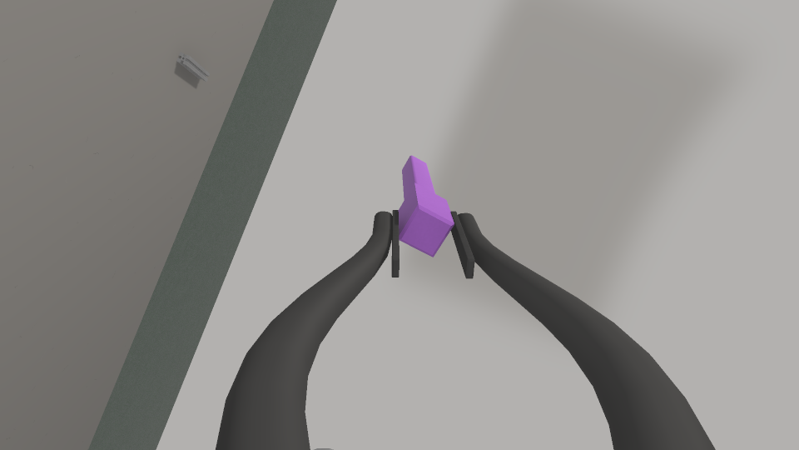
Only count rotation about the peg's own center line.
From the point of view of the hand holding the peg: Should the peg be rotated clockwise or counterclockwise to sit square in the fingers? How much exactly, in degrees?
Counterclockwise, 27.7°
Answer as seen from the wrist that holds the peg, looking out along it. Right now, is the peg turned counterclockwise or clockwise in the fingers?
Clockwise
